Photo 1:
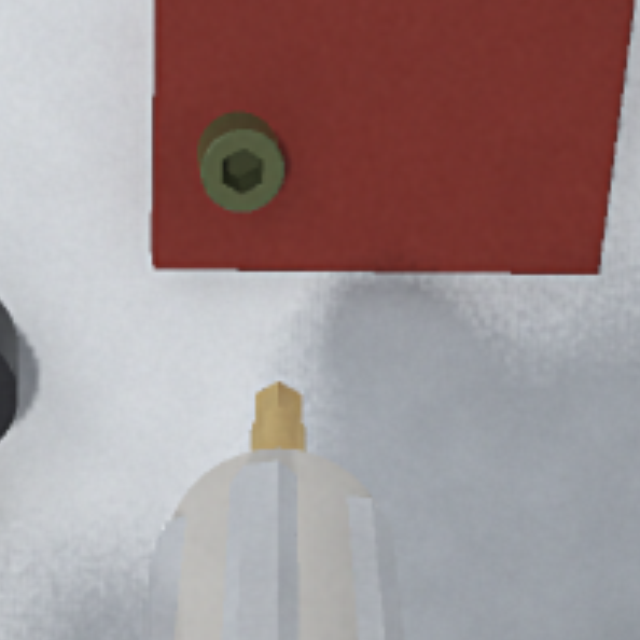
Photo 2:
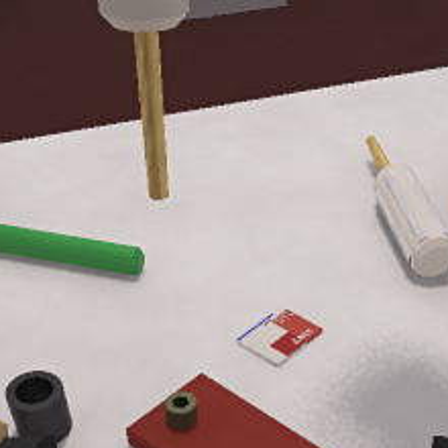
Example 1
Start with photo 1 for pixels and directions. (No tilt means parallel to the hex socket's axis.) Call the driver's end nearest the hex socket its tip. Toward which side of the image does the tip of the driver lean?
Right
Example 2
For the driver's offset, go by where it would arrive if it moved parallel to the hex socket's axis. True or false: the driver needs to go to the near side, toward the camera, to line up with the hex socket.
False
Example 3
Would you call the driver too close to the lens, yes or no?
Yes
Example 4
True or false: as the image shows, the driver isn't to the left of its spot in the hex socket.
False
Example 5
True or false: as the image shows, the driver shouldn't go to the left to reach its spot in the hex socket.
True
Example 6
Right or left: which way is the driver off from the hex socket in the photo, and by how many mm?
Left, 2.5 mm
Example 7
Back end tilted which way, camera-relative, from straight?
Toward the camera.
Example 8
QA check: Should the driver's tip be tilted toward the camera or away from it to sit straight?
The tip should be tilted 7° toward the camera.
